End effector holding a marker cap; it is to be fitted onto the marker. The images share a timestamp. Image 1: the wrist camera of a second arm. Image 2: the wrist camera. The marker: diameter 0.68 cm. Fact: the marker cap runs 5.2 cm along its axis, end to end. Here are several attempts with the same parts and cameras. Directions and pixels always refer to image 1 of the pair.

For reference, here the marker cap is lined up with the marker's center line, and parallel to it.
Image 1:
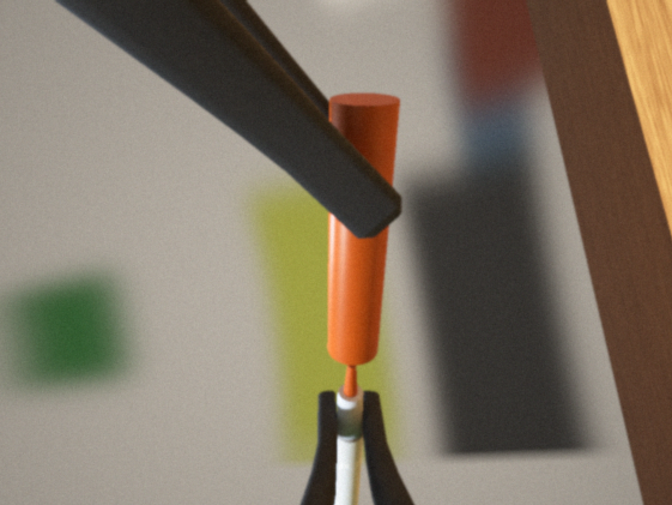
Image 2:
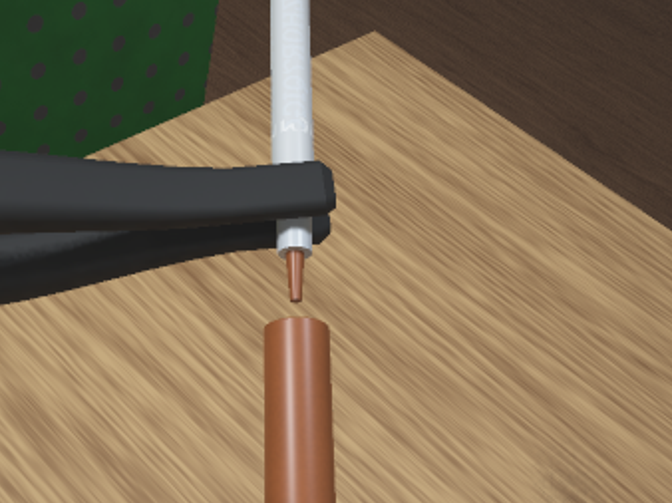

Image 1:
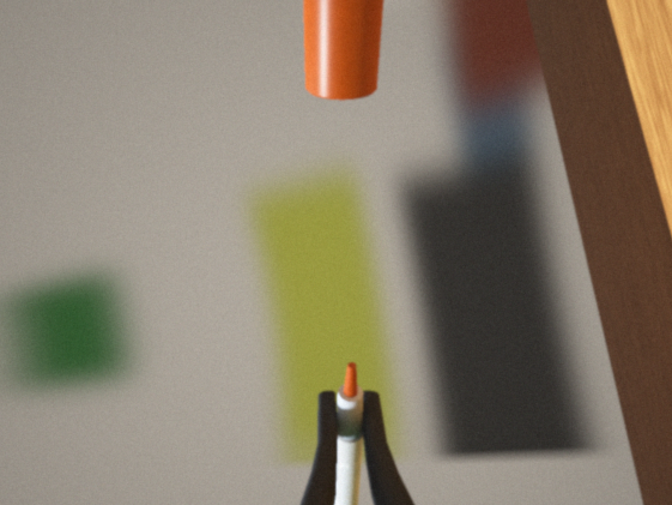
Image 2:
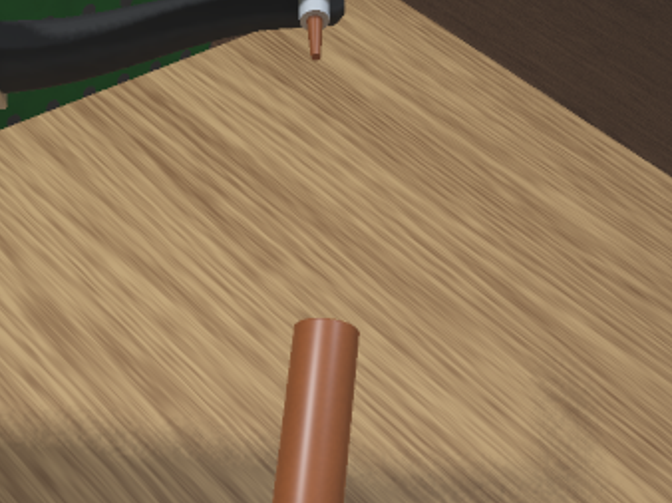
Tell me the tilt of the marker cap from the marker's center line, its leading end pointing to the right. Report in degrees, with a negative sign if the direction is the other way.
-1

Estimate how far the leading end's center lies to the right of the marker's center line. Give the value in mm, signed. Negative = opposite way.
-4

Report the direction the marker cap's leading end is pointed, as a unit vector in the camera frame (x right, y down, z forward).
[0.00, 0.76, 0.65]

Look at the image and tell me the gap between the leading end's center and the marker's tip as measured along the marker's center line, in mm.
59

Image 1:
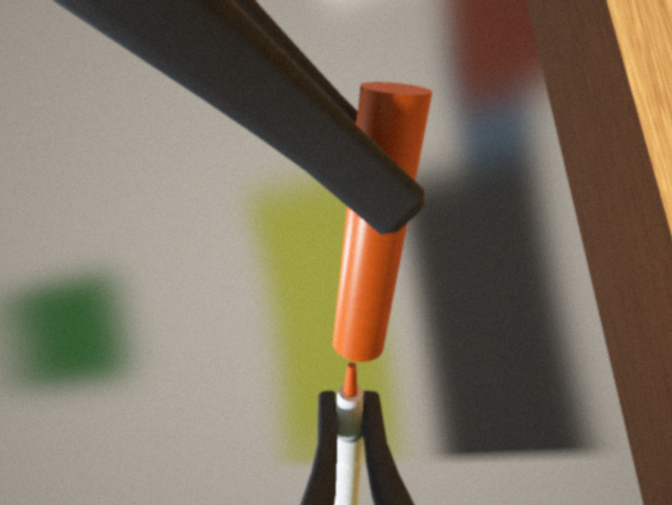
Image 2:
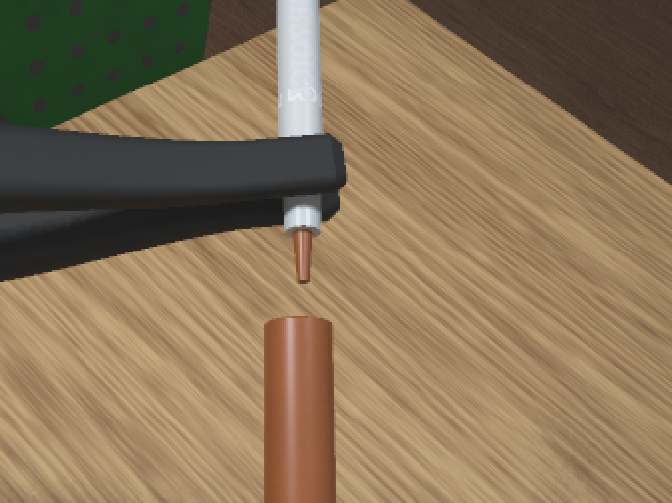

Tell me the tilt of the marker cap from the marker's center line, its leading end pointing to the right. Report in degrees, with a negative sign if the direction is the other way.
-4

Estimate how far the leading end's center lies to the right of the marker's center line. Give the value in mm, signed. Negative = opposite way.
1

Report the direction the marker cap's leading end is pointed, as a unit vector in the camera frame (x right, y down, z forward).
[-0.07, 0.83, 0.55]

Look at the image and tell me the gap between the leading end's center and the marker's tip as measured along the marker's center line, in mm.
7

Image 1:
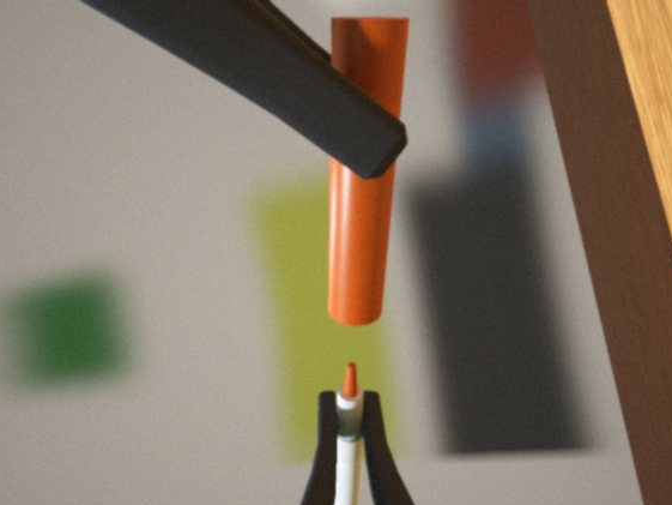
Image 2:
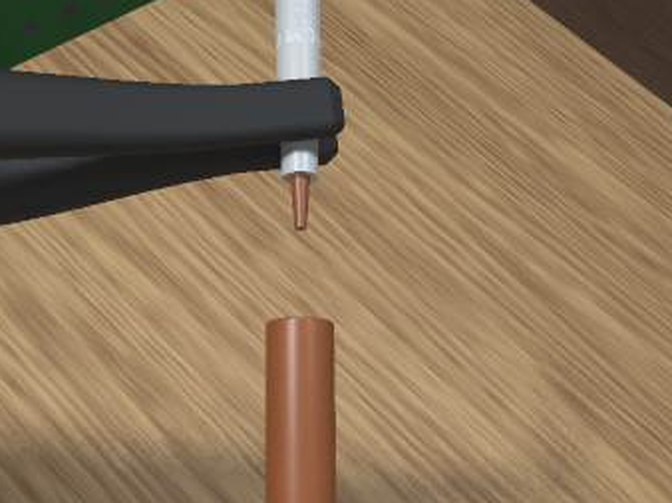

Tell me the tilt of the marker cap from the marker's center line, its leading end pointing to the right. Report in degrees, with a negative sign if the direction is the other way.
0

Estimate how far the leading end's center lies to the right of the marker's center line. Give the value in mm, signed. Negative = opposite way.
0

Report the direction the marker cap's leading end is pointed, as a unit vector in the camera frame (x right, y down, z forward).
[0.00, 0.83, 0.55]

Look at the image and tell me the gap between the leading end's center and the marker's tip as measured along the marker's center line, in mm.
16

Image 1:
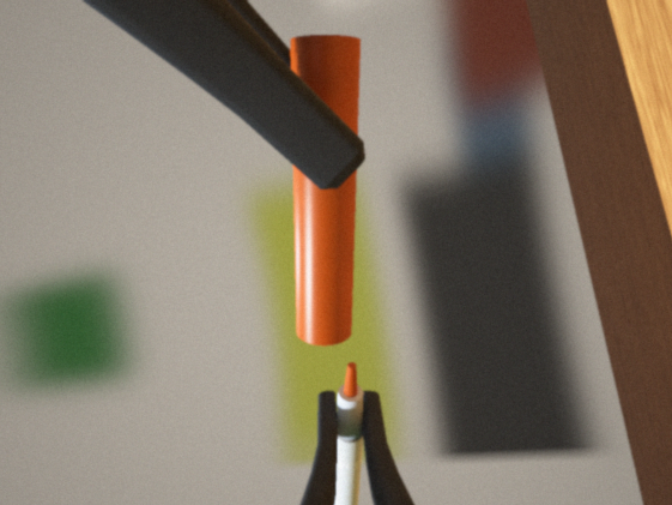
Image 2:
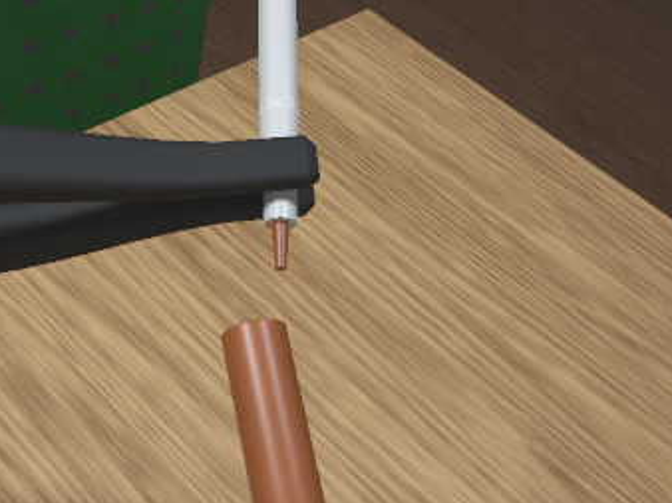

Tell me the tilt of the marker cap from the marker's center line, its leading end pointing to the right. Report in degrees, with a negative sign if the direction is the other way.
0

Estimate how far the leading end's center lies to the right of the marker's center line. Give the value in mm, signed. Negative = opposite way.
-6

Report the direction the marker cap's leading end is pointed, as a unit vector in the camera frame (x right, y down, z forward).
[0.00, 0.93, 0.37]

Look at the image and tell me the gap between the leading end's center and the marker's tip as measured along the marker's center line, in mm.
14
